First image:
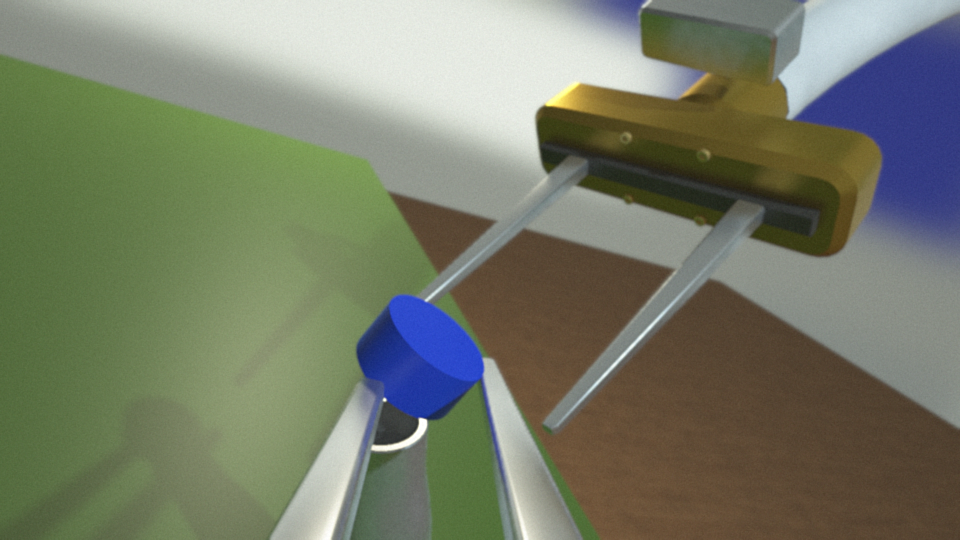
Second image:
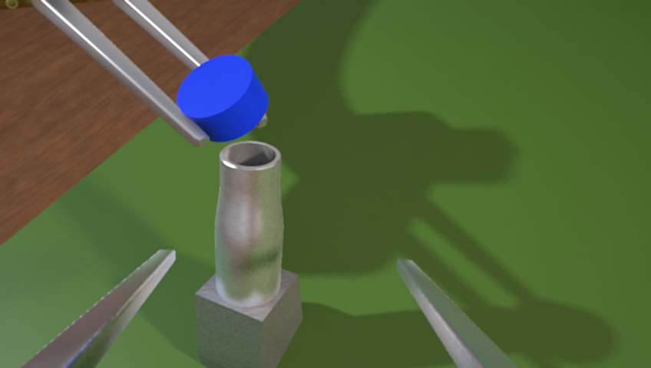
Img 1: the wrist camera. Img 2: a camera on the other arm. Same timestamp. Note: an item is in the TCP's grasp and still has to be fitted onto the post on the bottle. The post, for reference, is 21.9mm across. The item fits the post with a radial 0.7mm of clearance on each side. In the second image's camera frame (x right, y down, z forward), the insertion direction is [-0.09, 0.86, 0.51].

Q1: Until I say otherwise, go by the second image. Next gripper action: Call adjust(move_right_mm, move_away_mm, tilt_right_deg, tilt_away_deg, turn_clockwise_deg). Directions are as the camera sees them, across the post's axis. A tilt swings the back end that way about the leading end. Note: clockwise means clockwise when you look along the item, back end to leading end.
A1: adjust(6.4, -0.1, 26, 23, 0)
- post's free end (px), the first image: [383, 422]
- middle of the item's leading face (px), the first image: [403, 375]
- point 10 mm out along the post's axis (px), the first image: [383, 387]
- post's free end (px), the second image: [250, 154]
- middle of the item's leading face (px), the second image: [232, 111]
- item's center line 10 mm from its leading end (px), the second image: [218, 91]
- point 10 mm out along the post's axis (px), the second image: [251, 128]
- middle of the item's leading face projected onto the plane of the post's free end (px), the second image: [232, 153]
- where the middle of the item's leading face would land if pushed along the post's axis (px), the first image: [402, 433]
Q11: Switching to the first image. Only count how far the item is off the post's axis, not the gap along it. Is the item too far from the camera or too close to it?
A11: Too close to the camera, by 4.4 mm.
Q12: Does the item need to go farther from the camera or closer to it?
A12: Farther from the camera, by 4.4 mm.
